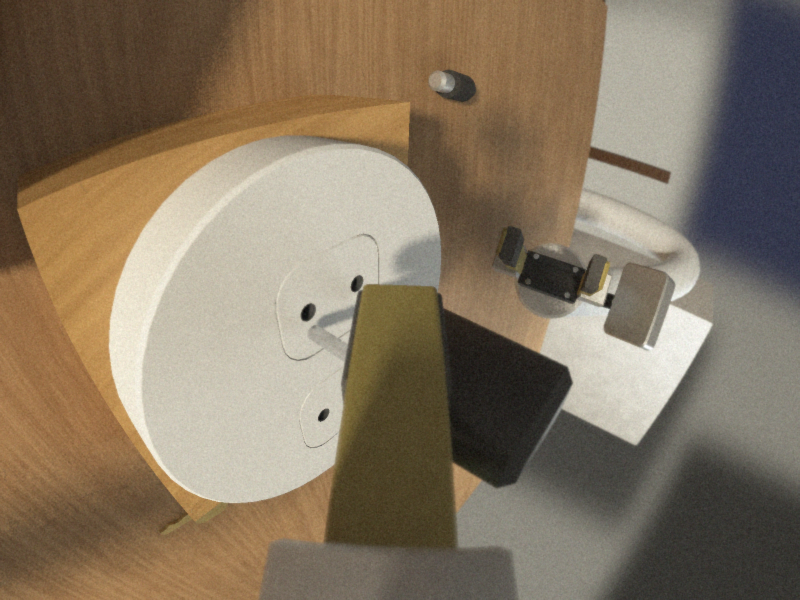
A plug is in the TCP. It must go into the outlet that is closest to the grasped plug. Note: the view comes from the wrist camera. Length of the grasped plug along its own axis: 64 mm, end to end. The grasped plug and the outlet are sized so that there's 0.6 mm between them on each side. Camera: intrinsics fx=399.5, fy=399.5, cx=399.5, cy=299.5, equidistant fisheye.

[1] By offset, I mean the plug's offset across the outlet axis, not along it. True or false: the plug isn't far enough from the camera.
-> False

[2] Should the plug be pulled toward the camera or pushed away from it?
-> pulled

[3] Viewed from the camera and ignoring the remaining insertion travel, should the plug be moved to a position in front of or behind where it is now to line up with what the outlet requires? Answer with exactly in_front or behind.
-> in_front

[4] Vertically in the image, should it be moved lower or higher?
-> Higher

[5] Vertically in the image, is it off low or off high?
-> Low
